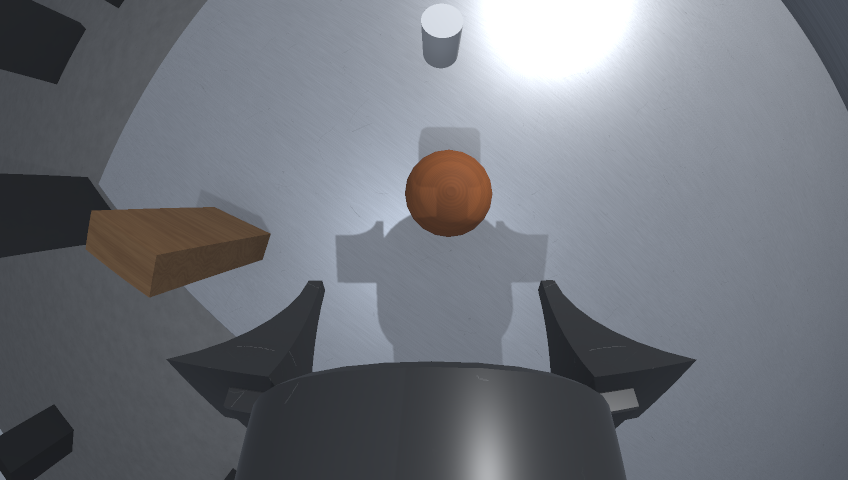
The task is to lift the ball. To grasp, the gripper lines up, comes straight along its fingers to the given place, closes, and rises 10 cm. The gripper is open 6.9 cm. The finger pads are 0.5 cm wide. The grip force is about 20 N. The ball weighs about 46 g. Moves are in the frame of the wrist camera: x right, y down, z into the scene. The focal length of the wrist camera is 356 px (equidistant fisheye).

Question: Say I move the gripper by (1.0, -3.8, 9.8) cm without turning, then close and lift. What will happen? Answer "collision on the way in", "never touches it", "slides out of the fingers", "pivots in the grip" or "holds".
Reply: holds
